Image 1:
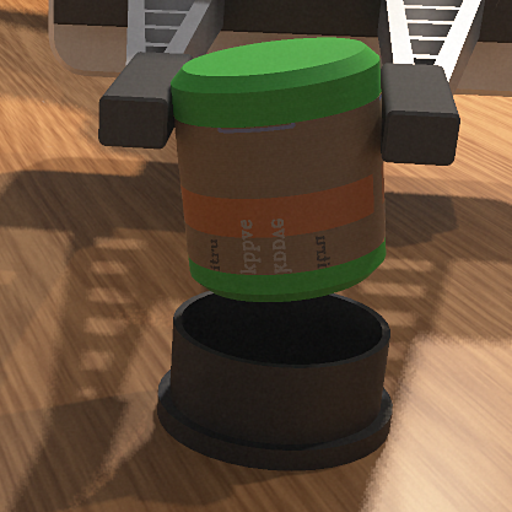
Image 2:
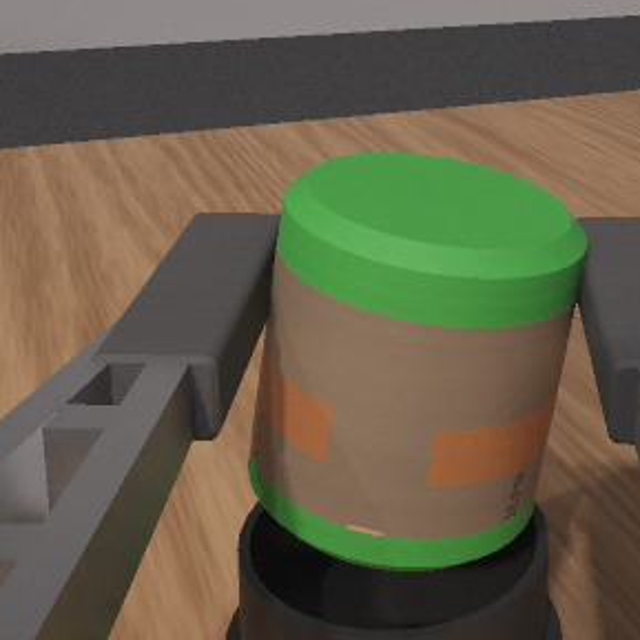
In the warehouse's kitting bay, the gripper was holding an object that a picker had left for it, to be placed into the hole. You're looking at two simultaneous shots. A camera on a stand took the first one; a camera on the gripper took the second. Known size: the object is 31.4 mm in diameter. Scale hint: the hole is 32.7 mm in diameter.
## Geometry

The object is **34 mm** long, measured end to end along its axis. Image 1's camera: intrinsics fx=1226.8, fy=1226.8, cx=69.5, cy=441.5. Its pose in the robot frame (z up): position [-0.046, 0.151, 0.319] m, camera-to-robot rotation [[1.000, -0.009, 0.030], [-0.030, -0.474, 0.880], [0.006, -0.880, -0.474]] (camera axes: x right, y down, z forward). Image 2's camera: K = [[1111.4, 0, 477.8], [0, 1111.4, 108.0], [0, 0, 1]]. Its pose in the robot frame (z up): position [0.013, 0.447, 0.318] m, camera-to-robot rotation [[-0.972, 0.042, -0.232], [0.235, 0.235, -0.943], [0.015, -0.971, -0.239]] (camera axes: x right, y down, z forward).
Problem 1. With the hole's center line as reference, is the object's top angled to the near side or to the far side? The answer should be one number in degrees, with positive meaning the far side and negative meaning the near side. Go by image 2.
-1
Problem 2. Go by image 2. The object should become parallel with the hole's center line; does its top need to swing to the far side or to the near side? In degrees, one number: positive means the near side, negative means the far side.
-1
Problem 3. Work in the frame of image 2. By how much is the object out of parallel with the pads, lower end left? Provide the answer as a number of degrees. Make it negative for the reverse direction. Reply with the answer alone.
9
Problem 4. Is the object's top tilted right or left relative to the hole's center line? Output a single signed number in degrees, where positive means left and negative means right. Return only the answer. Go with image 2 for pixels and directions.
-9
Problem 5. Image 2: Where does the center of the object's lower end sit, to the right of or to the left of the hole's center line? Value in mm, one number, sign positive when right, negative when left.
-0.4
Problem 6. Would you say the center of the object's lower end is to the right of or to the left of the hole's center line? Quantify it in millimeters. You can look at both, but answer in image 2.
left, 0.4 mm
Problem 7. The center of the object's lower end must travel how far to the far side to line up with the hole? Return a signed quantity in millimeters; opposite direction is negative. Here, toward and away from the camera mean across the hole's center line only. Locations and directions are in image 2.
3.3
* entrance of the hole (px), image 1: (280, 323)
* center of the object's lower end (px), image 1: (287, 271)
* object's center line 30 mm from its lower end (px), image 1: (274, 85)
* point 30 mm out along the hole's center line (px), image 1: (298, 140)
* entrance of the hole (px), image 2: (394, 531)
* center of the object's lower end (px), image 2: (390, 488)
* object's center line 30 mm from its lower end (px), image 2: (433, 235)
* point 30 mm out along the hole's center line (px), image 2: (393, 287)
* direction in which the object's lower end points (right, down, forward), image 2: [-0.17, 0.96, 0.24]
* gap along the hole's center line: 7.7 mm
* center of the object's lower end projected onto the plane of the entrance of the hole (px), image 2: (391, 549)
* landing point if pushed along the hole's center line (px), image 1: (283, 315)
